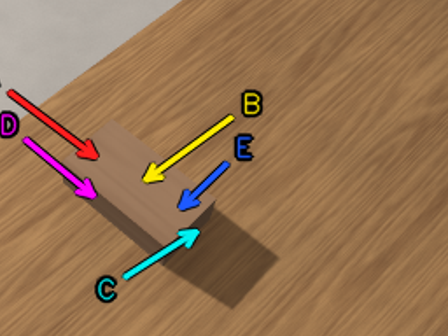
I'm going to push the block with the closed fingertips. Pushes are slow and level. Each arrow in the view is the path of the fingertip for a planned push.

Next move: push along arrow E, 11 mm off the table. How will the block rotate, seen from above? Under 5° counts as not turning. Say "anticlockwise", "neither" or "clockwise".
clockwise
